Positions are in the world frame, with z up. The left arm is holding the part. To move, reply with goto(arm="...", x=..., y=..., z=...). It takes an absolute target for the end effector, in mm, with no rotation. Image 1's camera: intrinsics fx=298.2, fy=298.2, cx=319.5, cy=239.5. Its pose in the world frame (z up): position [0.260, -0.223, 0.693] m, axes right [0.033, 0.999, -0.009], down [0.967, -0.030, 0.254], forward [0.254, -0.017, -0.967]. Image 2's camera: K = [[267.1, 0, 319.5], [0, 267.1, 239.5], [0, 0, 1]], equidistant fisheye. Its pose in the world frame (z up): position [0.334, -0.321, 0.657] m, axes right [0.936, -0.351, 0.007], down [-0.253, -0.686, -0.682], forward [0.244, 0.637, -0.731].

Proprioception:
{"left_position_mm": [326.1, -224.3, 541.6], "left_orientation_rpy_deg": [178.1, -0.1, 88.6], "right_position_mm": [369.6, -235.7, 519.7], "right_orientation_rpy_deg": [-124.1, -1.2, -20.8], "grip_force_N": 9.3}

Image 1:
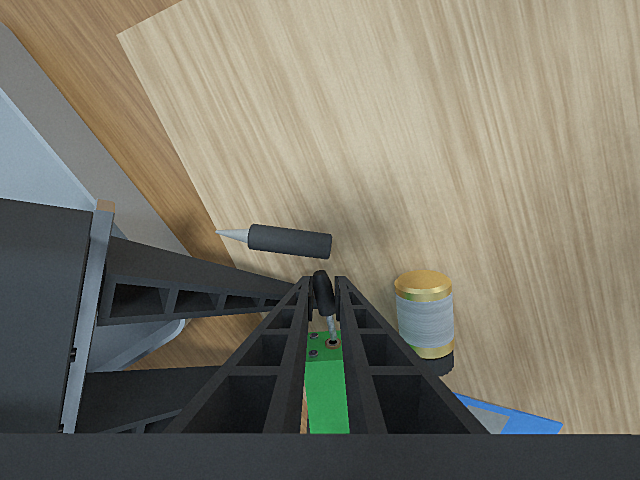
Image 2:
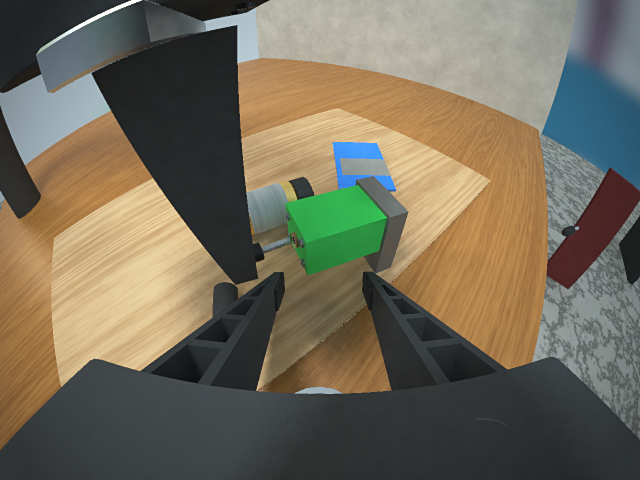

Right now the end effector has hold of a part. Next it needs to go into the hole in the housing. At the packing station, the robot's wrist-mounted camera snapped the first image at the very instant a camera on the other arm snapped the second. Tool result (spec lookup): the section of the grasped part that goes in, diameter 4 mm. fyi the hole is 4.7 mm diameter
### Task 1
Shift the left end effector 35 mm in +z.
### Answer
goto(arm="left", x=326.1, y=-224.3, z=576.6)

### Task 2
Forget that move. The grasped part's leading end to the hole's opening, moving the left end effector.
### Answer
goto(arm="left", x=327.9, y=-225.1, z=541.6)

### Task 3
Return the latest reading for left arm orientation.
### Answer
[178.1, -0.1, 88.6]
